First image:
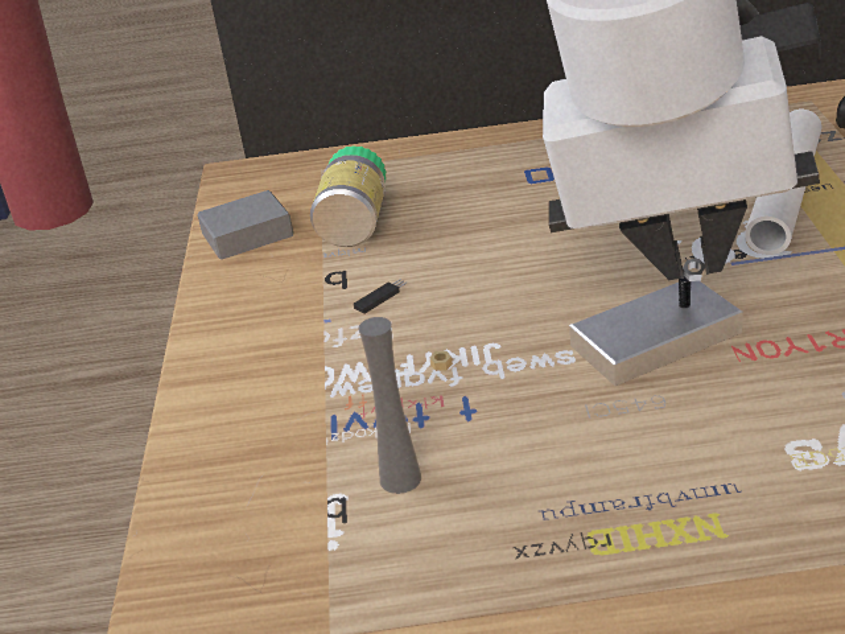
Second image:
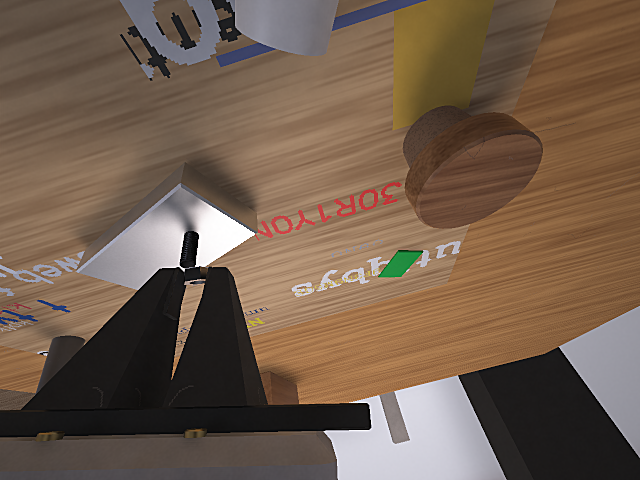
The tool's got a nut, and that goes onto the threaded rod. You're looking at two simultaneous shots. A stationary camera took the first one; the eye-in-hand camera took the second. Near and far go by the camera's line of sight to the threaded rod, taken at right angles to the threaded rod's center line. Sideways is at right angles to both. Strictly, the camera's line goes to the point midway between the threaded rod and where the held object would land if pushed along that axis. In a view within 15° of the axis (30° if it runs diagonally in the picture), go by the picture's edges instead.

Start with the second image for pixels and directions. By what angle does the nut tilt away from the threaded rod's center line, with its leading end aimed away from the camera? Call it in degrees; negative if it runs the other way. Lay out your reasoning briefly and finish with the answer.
If it were straight, the nut would be seen about 56° from end-on
It's seen about 75° from end-on
Its back end leans 75 - 56 = 19° away from the camera, so its leading end points toward the camera
Final answer: -19
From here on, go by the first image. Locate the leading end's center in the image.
[694, 273]
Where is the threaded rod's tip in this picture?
[684, 278]
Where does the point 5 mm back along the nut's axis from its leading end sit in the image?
[694, 267]
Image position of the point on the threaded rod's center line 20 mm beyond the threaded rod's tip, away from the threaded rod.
[685, 243]
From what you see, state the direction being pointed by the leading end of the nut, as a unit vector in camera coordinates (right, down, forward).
[0.17, 0.57, 0.80]
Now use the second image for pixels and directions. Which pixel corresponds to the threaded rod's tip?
[187, 265]
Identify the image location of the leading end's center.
[198, 269]
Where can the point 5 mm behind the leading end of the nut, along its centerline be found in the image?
[198, 282]
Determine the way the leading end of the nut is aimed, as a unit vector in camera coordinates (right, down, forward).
[-0.16, -0.94, 0.31]
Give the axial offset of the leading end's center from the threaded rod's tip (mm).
2.9 mm
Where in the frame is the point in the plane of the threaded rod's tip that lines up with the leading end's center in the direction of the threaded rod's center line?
[198, 263]
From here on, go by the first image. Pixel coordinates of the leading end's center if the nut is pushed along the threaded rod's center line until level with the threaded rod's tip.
[694, 278]
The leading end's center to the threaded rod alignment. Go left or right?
left
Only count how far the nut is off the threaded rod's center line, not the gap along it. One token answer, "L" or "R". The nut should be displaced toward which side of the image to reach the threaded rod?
L
